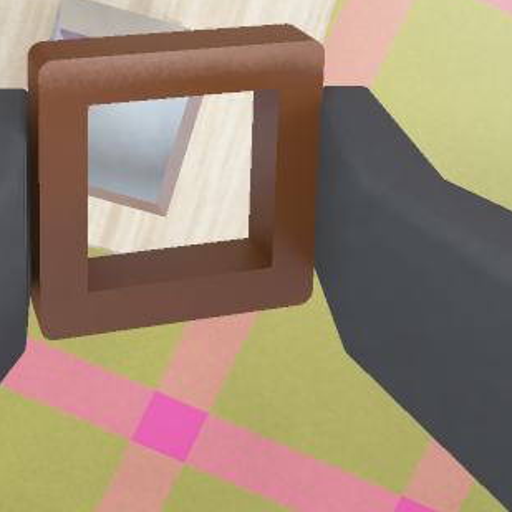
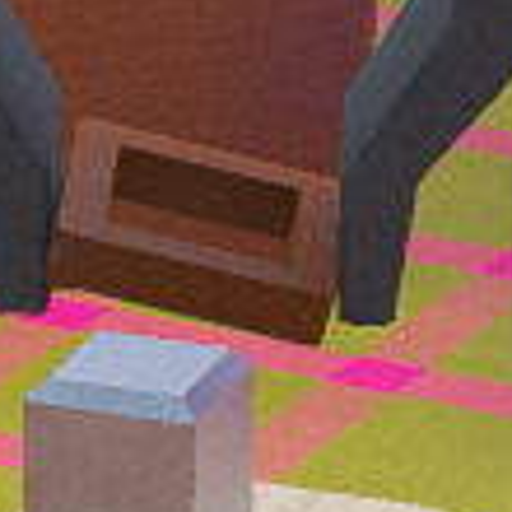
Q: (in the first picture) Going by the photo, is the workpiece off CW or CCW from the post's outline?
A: It's off 17° CCW.
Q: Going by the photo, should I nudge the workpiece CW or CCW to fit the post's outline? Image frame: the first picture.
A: Nudge it 17° CW.
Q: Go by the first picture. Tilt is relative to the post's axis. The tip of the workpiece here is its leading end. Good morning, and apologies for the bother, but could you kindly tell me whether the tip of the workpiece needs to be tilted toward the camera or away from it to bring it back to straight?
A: Away
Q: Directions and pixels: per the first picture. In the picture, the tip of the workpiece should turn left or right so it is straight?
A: right
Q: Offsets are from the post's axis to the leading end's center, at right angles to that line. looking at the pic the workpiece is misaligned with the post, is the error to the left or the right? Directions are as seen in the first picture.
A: to the right
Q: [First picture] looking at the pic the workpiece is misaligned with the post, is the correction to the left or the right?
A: to the left
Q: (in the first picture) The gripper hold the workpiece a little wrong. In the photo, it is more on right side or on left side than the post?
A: Right side
